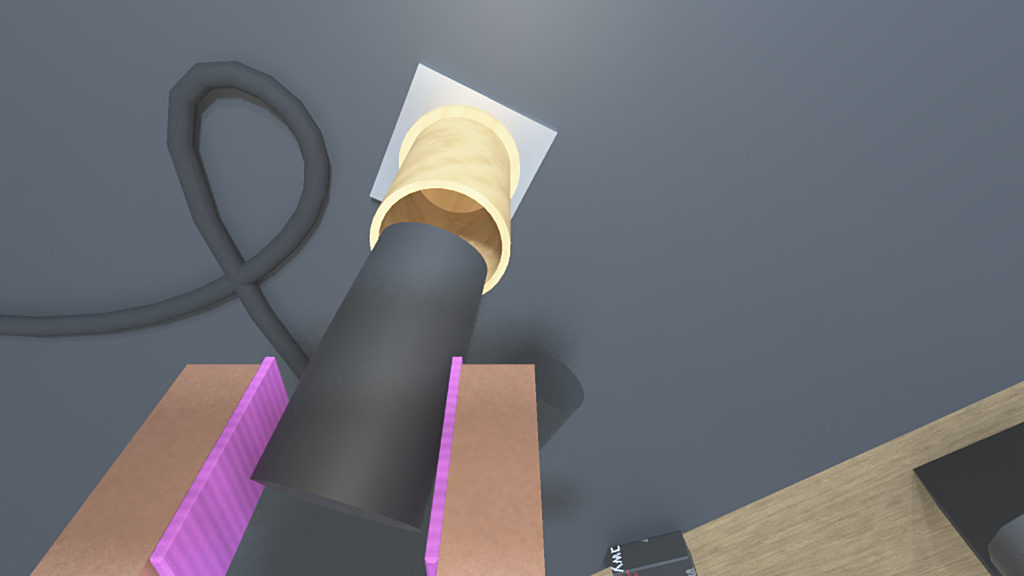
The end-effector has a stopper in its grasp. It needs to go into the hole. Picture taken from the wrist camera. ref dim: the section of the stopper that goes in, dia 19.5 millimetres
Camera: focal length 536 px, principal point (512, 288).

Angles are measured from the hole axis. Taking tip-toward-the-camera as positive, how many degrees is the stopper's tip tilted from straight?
31 degrees

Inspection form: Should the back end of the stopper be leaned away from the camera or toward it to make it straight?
The back end should be leaned 31° toward the camera.

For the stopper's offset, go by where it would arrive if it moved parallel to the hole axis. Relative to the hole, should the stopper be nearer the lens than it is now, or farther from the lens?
Farther

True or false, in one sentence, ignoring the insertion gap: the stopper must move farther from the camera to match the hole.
True, it must move farther from the camera.

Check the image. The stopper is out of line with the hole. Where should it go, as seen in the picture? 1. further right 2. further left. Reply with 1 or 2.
1

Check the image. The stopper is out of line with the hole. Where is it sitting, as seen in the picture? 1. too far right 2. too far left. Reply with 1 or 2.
2

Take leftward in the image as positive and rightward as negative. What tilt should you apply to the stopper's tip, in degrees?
6°

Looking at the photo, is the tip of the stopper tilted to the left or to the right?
To the right.

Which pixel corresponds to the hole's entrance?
(440, 246)

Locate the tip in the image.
(433, 257)

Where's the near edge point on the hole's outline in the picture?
(454, 190)

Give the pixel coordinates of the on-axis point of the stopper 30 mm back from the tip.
(356, 455)

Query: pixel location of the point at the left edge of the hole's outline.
(378, 230)

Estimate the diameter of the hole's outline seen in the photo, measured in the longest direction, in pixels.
125 px

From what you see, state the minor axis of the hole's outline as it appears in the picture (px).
109 px

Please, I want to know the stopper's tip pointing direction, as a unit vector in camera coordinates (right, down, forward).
[0.25, -0.84, 0.48]

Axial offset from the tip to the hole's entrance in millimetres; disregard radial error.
6.0 mm

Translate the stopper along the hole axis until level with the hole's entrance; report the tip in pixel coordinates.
(438, 239)
